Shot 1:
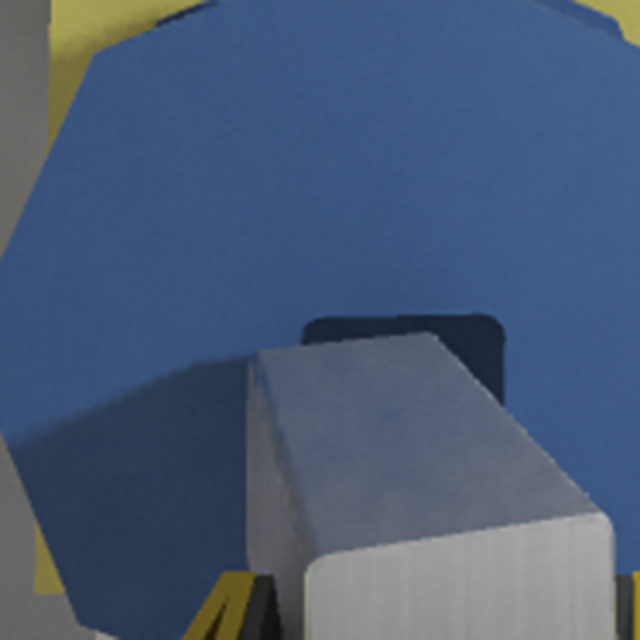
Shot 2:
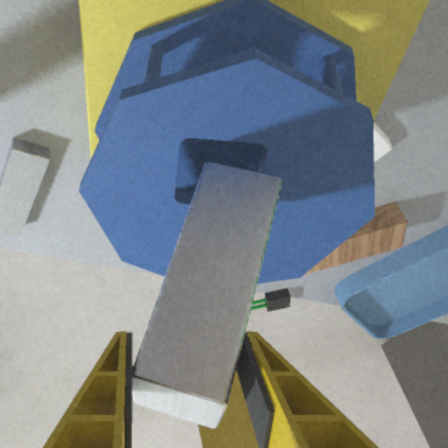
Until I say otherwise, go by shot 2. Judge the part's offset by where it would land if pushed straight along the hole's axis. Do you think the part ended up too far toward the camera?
No
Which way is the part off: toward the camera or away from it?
Away from the camera, 2.0 mm.
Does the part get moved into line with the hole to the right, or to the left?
left
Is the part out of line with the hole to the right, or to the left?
right
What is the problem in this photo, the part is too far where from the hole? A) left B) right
B
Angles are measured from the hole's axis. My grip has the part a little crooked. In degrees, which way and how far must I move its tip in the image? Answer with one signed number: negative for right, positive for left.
13°
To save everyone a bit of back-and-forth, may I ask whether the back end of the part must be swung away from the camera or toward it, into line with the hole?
Toward
